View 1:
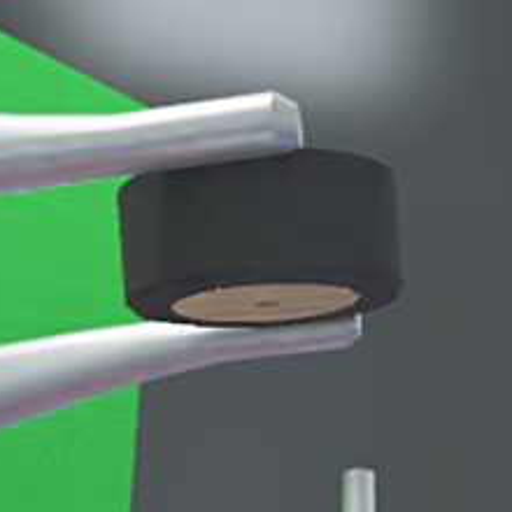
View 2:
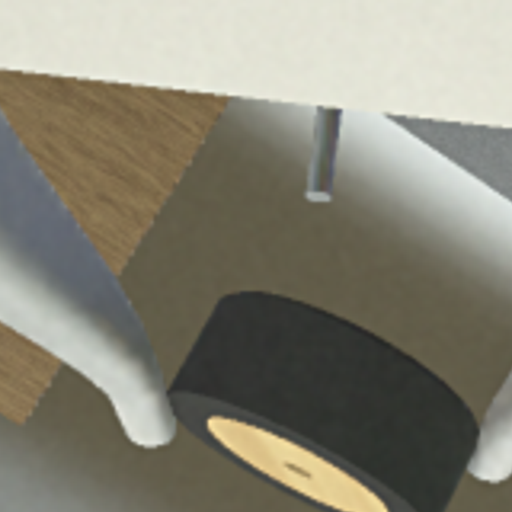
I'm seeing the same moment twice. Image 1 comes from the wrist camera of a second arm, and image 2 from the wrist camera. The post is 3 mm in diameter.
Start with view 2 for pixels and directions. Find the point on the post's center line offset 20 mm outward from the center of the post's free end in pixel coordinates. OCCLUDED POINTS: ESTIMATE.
[297, 357]
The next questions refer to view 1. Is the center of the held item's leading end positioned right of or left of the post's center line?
Left
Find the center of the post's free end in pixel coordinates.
[358, 475]
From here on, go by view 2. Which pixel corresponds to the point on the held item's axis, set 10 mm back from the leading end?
[307, 450]
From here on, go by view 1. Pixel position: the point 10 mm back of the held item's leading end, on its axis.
[259, 215]
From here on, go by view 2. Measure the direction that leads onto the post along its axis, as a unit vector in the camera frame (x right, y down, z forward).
[0.11, -0.97, 0.21]
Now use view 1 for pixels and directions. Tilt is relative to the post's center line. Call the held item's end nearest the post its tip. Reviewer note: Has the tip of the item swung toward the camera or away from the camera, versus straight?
The tip has swung 20° away from the camera.
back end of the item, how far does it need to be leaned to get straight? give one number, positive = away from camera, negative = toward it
+20°
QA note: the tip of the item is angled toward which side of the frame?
Right
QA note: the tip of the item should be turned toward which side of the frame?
Left
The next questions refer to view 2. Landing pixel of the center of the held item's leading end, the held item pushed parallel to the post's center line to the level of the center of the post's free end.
[375, 162]
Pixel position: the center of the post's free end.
[318, 196]
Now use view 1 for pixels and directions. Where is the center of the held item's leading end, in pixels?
[266, 304]
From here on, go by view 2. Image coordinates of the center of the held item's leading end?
[350, 369]
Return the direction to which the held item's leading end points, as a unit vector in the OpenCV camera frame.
[0.44, -0.87, 0.22]
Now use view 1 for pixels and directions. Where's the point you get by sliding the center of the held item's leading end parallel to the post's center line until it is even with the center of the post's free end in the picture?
[263, 504]
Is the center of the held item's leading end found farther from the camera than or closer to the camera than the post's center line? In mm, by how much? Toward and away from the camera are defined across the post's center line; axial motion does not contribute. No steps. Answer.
8 mm farther
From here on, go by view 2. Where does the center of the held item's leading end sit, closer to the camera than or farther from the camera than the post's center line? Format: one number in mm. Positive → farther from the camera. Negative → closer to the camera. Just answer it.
-11
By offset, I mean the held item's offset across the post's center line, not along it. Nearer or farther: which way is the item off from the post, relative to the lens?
Nearer
